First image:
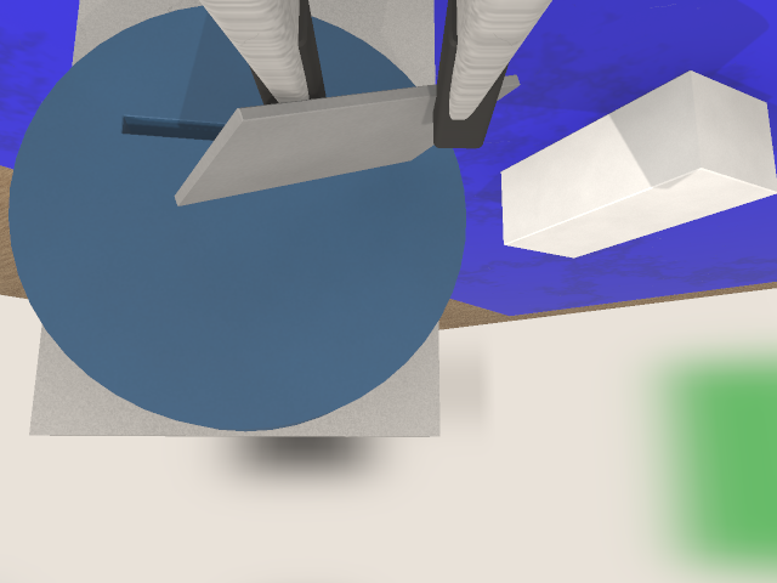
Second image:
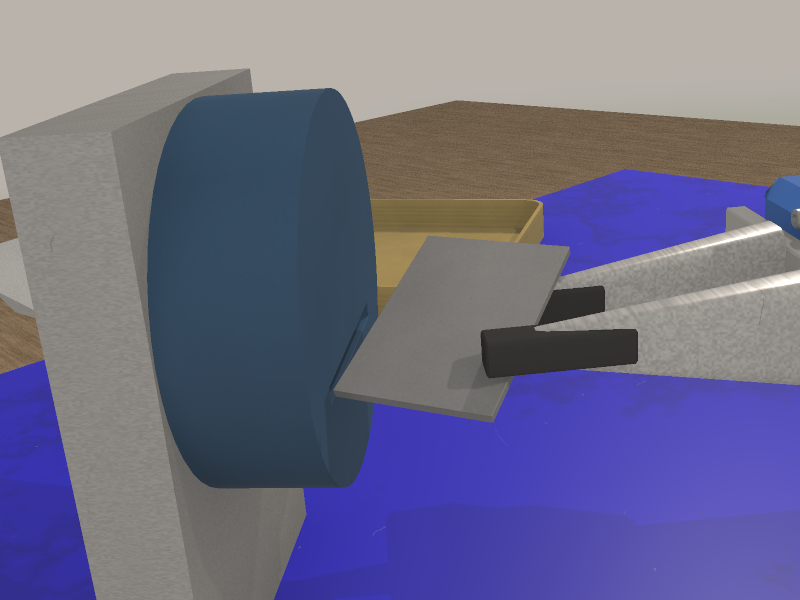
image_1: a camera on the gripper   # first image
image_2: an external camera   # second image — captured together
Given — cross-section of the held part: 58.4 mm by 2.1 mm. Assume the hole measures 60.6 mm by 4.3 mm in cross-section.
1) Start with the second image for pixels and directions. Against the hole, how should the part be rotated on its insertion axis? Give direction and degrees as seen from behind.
Clockwise 22°
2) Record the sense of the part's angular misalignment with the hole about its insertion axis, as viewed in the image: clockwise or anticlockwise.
anticlockwise
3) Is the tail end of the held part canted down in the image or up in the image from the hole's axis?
Down
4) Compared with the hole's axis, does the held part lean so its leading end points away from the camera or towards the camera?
Away
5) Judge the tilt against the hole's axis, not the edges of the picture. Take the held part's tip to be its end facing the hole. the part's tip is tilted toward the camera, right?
no
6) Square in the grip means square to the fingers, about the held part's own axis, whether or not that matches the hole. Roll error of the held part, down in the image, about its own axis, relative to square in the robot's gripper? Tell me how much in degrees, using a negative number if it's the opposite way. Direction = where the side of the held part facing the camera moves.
22
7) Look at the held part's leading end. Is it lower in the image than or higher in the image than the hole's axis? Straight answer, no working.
Higher
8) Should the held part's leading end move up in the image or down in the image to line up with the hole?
Down
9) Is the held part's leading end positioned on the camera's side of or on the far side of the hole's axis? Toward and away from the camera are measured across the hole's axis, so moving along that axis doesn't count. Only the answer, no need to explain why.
Camera's side
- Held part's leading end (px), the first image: (305, 176)
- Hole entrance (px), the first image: (256, 134)
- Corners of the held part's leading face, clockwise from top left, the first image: (176, 196), (406, 152), (409, 161), (179, 206)
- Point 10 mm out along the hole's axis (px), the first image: (255, 114)
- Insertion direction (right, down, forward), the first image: [-0.17, 0.21, 0.96]
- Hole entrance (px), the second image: (351, 347)
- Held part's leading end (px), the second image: (384, 310)
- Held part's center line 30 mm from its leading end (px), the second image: (495, 323)
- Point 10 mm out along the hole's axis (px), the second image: (387, 346)
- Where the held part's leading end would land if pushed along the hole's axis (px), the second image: (338, 311)
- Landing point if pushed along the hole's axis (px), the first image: (302, 196)
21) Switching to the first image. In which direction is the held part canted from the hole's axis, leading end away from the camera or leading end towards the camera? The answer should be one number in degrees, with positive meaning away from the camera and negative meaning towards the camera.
-1
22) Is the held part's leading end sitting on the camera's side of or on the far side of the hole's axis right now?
Camera's side
